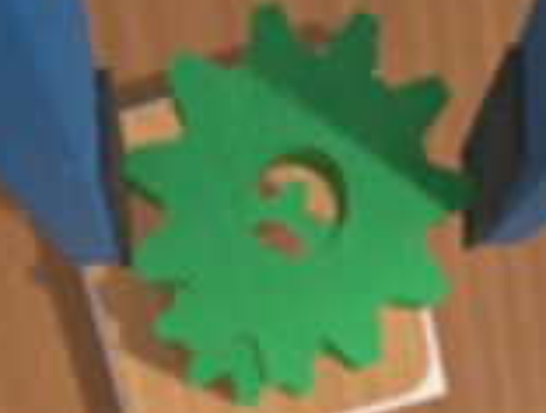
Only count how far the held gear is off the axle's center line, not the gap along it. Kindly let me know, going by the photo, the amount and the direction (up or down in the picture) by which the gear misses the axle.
Up, 2.2 mm

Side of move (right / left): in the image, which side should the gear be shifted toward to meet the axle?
Left

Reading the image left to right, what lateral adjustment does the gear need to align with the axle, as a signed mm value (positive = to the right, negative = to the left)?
-1.1 mm
